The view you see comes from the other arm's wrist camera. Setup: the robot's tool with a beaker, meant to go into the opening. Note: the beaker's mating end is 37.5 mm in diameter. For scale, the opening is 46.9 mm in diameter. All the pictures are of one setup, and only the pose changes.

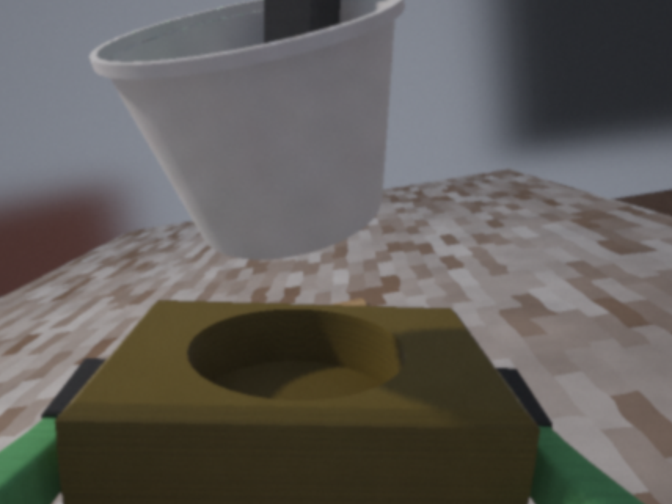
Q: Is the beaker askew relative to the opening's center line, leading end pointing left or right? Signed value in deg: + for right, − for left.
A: 13

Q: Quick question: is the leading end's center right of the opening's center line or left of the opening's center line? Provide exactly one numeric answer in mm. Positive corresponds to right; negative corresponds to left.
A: -2.1
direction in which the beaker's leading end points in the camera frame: [0.16, 0.83, 0.53]
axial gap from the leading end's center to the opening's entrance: 29.8 mm

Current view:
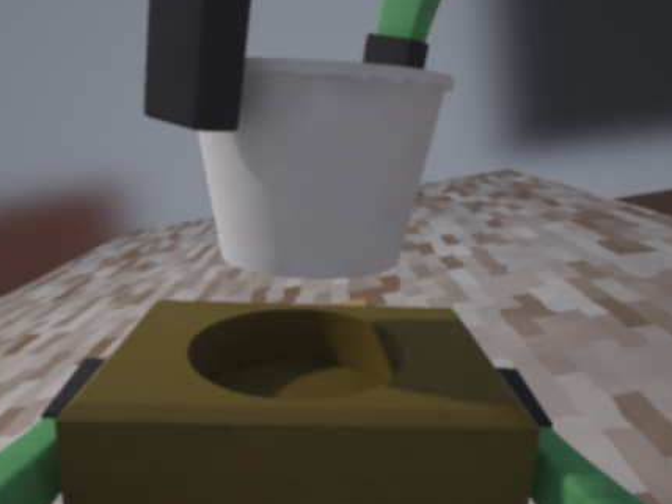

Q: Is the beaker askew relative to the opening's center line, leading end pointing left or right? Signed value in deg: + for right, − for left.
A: 0

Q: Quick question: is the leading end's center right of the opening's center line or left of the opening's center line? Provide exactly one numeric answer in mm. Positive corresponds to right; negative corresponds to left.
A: 2.2
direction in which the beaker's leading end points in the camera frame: [-0.05, 0.97, 0.25]
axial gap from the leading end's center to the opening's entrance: 20.0 mm

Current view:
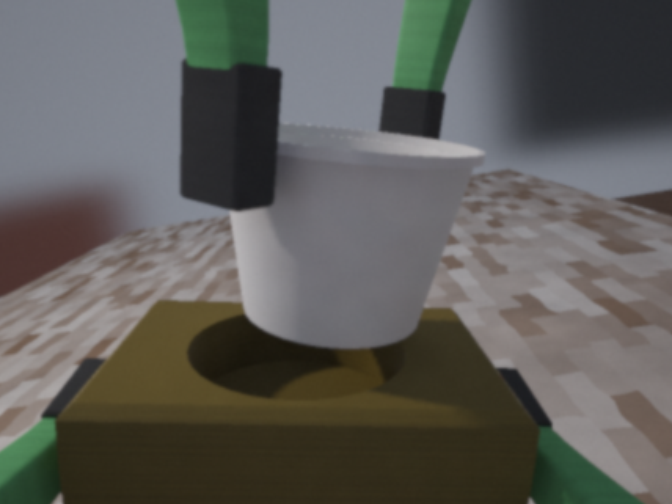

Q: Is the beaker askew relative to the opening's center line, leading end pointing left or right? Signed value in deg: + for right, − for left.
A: -3

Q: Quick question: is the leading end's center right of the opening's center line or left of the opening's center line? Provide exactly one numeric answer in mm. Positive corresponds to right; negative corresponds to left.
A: 6.9
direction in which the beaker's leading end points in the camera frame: [-0.10, 0.95, 0.29]
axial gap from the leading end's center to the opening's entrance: 8.3 mm

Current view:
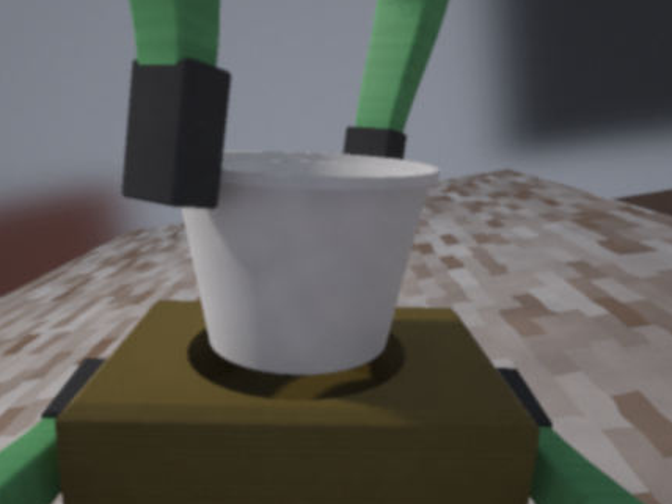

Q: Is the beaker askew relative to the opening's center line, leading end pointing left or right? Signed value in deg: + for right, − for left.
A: 0

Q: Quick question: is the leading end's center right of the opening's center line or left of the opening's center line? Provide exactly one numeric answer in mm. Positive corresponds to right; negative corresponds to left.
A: 0.1
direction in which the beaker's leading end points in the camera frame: [-0.05, 0.97, 0.25]
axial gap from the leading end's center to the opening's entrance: 3.1 mm
